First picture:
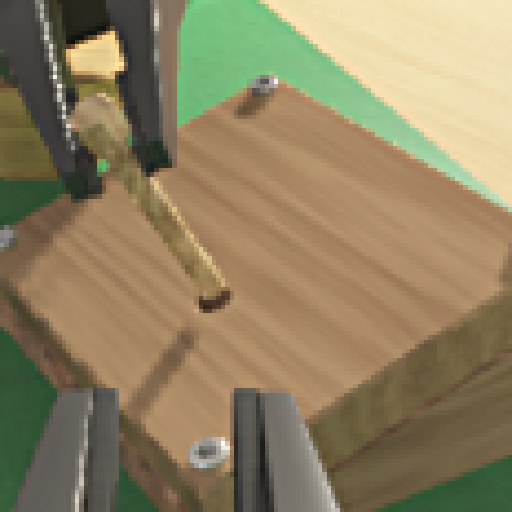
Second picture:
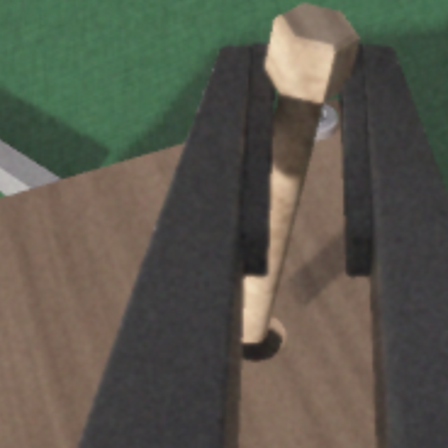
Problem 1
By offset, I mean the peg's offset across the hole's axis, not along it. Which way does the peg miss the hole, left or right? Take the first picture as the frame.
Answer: right

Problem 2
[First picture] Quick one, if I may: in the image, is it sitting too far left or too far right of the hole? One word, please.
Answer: right

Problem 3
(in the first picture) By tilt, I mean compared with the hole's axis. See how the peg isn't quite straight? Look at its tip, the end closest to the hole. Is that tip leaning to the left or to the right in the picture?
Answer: Right

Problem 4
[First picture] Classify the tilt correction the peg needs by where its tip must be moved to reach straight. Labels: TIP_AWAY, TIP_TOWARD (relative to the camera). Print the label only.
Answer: TIP_TOWARD

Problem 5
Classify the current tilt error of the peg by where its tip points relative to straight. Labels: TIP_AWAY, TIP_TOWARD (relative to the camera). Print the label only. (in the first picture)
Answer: TIP_AWAY

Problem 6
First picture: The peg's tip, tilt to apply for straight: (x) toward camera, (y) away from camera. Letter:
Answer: x
